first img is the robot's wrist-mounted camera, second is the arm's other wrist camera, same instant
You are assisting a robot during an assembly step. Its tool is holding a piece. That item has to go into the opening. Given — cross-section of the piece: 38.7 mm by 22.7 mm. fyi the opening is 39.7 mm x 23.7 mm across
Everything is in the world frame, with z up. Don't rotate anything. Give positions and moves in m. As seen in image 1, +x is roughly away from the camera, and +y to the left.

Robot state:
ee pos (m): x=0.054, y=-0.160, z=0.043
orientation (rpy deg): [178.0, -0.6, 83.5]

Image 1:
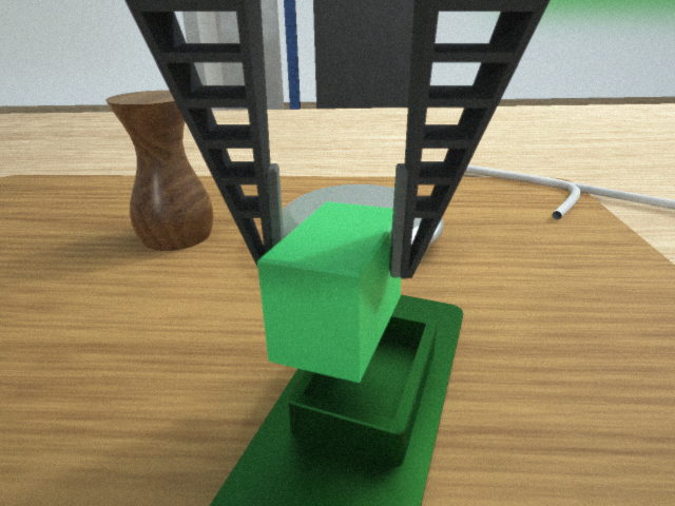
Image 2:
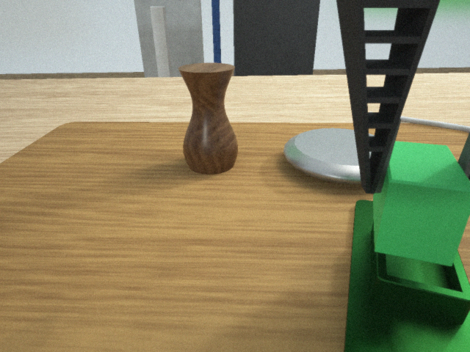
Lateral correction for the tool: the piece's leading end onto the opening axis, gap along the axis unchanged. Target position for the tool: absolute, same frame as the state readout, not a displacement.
x=0.055, y=-0.168, z=0.043
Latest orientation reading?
[178.0, -0.6, 83.5]
